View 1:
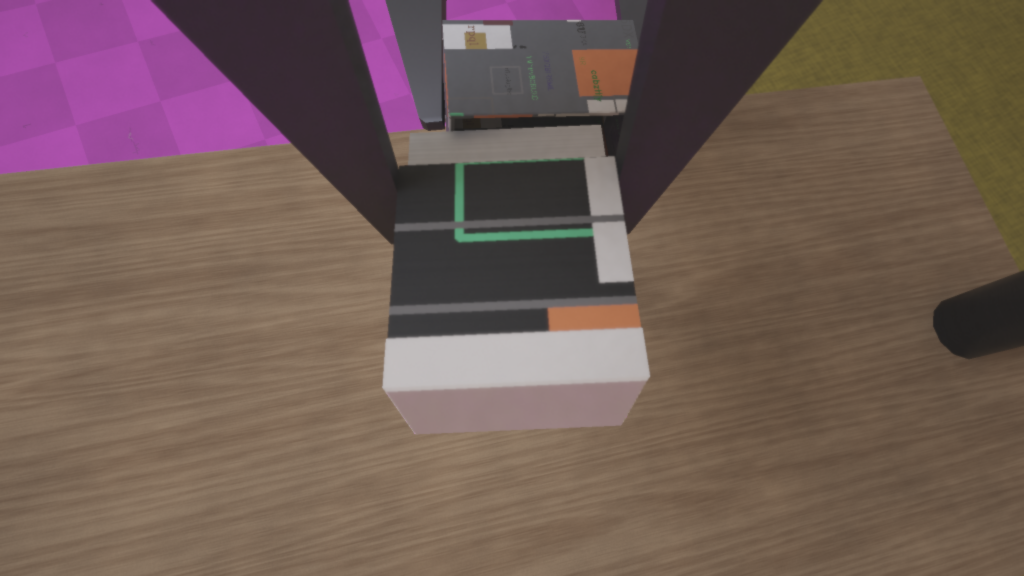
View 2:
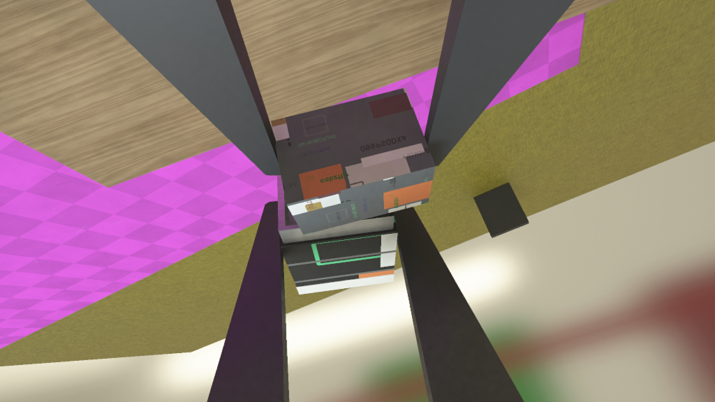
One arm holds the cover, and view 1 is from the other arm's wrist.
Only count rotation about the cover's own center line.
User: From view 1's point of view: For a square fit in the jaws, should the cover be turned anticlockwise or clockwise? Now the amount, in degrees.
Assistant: 11° anticlockwise
